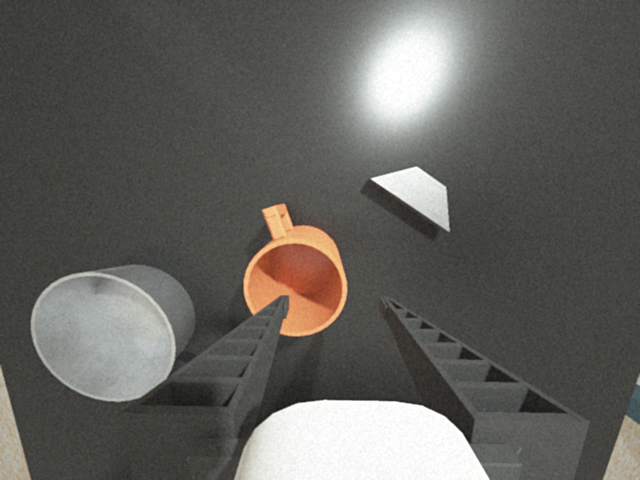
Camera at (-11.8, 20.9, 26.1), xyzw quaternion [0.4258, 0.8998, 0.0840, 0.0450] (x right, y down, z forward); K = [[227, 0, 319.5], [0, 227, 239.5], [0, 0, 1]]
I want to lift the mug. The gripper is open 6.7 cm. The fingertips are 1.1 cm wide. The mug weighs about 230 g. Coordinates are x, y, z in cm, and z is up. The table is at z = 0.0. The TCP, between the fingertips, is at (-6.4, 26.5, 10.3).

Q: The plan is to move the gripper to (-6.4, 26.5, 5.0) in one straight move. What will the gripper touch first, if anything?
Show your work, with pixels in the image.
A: Path of the gripper's tip: (334, 302) to (331, 277)
Height above the table: 10.3 cm to 5.0 cm
Nothing is in the way.
Answer: Nothing
